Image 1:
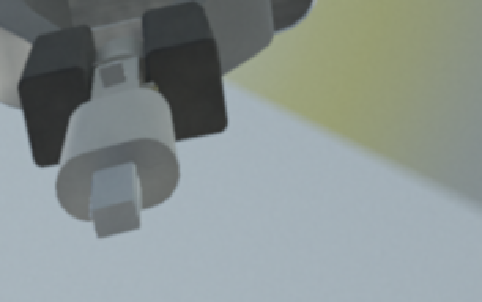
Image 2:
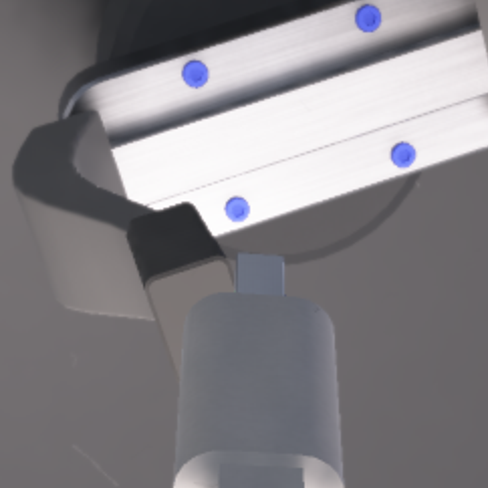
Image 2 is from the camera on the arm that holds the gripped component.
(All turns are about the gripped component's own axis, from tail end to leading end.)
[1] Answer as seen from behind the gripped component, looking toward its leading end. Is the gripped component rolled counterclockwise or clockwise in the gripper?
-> clockwise
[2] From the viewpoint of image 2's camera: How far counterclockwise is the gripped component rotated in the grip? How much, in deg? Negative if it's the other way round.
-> -4.1
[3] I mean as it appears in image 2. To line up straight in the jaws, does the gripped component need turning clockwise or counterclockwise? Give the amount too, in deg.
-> 4.1° counterclockwise
